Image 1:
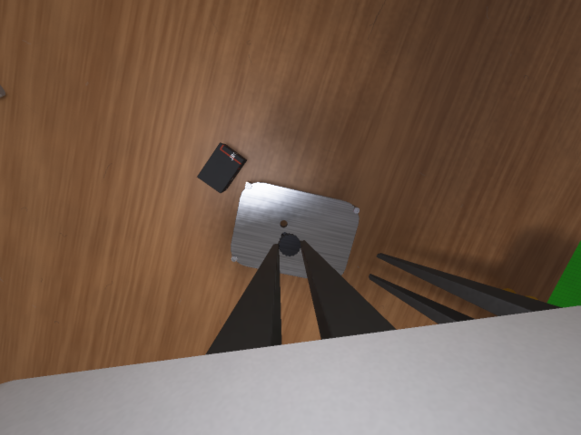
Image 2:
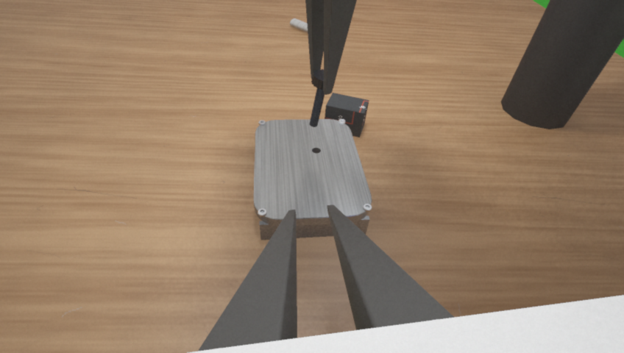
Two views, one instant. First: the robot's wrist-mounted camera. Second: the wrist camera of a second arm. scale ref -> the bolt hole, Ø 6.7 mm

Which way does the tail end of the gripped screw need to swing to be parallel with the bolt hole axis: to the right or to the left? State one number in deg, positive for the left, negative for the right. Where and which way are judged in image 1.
4
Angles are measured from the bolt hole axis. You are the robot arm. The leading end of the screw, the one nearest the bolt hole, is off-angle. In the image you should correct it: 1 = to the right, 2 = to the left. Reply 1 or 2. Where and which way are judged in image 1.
1
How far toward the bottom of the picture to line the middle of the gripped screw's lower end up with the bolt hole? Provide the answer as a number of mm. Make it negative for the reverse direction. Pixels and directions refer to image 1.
-3.8
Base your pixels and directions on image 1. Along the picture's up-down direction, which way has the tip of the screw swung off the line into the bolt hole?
Downward
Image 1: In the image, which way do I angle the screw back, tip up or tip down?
Tip up
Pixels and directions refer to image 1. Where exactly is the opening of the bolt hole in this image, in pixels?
(283, 224)
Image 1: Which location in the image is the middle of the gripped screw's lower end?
(284, 235)
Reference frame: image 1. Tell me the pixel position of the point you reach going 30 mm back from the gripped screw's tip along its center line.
(288, 243)
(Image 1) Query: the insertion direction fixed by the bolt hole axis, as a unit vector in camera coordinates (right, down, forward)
[-0.04, -0.21, 0.98]
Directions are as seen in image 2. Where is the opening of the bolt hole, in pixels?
(316, 150)
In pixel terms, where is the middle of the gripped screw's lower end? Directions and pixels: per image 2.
(313, 124)
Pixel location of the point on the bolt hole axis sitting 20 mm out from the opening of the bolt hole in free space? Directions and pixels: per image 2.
(318, 128)
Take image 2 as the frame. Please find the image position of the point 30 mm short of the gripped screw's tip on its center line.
(321, 86)
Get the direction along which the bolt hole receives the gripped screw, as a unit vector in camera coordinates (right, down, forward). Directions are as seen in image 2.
[-0.06, 0.72, 0.69]
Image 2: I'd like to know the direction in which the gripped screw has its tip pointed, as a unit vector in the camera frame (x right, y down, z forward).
[-0.18, 0.69, 0.70]
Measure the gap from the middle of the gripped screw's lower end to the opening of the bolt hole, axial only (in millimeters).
23.9 mm
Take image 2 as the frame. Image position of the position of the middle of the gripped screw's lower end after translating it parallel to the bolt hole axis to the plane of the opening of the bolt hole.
(311, 151)
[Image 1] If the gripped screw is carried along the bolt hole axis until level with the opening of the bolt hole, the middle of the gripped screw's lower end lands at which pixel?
(284, 228)
